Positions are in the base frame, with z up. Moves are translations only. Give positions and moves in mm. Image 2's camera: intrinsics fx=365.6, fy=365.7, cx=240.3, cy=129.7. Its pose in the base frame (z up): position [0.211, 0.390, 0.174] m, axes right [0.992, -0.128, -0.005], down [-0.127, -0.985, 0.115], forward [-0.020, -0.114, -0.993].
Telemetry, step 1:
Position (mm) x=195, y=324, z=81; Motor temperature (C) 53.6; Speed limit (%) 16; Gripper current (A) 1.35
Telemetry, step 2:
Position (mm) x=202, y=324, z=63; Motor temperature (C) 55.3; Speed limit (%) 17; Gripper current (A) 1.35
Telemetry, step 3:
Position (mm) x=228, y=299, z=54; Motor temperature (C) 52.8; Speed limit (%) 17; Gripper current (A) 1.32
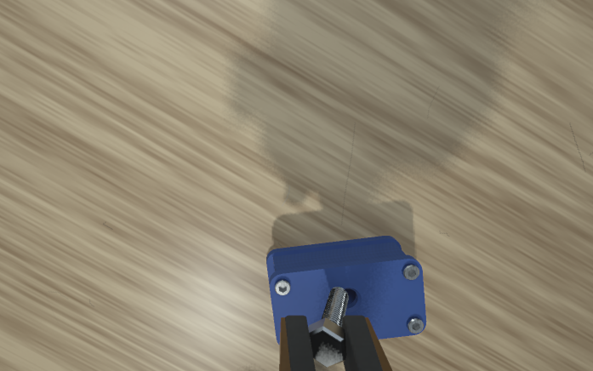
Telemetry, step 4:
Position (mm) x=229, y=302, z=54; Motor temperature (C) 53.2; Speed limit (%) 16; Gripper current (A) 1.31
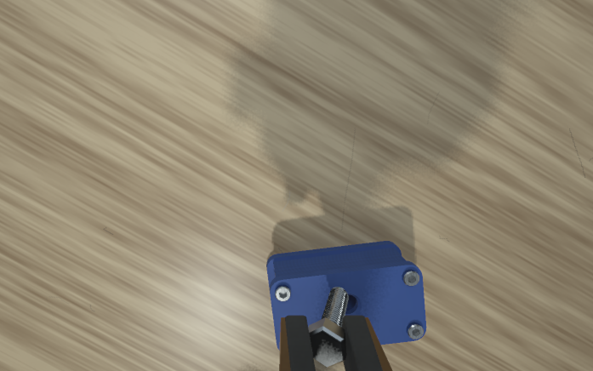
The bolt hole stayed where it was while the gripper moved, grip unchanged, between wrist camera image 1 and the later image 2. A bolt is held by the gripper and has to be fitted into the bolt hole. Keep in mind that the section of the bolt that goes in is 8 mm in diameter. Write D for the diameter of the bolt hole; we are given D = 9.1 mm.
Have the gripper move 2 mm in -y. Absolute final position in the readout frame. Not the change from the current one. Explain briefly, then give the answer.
Now at x=229, y=302, z=54
Move by x=0, y=-2, z=0
x: 229 + 0 = 229
y: 302 - 2 = 300
z: 54 + 0 = 54
So: x=229, y=300, z=54

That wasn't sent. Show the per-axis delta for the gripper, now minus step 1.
x=34, y=-22, z=-27

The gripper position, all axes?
x=229, y=302, z=54
